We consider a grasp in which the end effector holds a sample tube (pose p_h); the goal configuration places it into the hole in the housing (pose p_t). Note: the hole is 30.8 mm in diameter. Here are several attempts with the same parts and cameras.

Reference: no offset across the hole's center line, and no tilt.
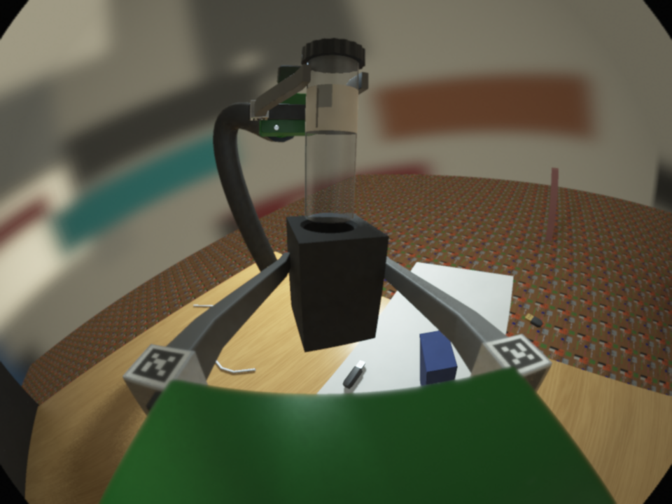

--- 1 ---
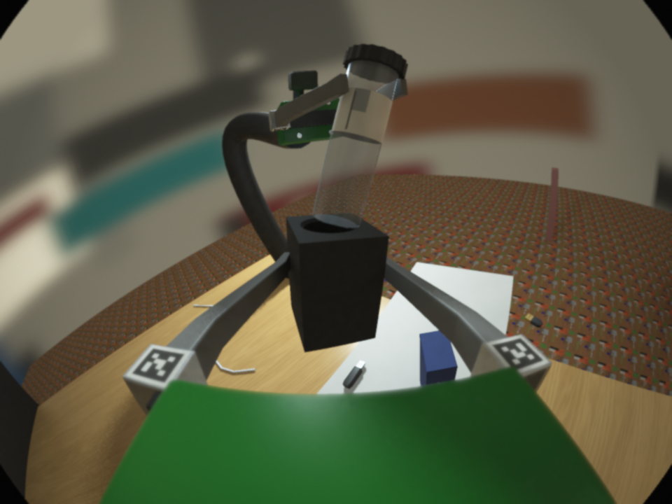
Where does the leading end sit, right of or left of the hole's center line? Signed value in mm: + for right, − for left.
4
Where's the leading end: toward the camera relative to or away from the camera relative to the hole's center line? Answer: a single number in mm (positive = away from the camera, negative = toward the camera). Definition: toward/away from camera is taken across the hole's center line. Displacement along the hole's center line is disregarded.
-2

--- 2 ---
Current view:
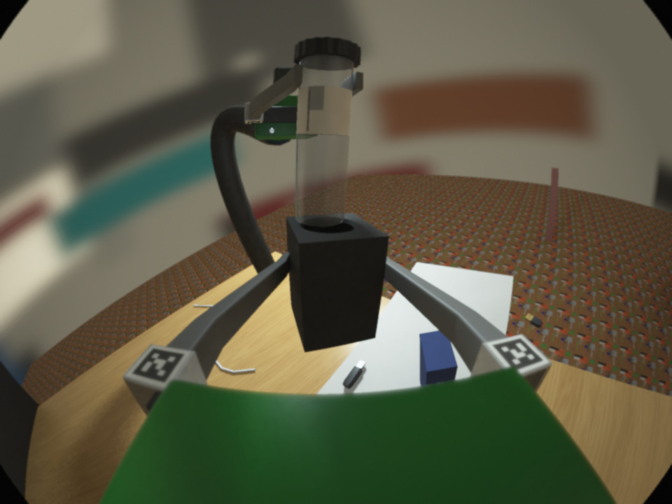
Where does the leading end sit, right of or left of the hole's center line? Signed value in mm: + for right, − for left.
-6
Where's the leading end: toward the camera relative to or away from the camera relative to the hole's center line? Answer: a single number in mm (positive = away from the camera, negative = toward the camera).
1

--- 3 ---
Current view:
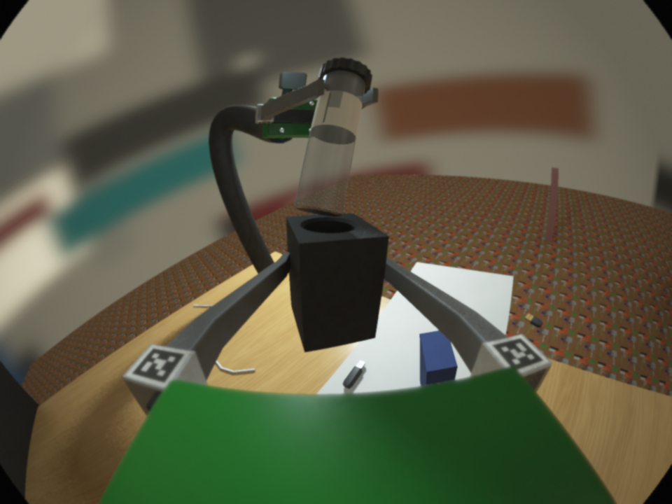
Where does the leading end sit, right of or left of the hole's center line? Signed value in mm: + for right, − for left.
-7
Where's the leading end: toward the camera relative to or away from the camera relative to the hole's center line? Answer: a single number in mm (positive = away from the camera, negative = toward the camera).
0
